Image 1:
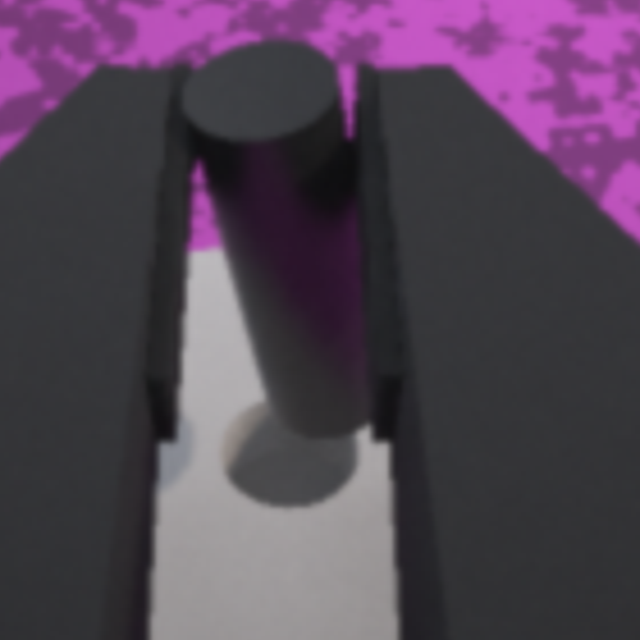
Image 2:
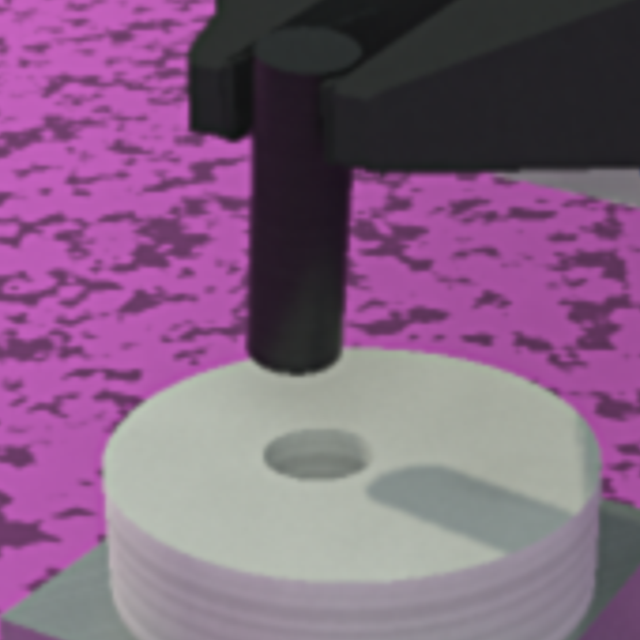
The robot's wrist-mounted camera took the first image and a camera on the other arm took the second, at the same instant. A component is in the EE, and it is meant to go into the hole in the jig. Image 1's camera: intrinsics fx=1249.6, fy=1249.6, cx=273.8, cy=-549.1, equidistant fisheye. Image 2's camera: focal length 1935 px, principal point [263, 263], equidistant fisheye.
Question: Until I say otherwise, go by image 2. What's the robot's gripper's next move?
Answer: Swing the component's back end 3.3° left and 9.9° to the far side, pivoting on its bottom. Move the component 2.8 mm right and 2.3 mm to the near side. Then slide it straight in.
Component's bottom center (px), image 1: [329, 389]
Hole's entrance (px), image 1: [289, 451]
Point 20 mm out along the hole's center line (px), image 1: [291, 358]
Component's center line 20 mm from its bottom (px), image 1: [299, 262]
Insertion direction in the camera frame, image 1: [0.00, 0.96, 0.29]
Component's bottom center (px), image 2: [294, 347]
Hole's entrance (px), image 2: [319, 453]
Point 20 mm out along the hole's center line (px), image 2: [316, 309]
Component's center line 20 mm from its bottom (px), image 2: [300, 209]
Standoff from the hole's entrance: 13.9 mm
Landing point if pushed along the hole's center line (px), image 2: [296, 446]
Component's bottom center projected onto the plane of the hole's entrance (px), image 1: [325, 451]
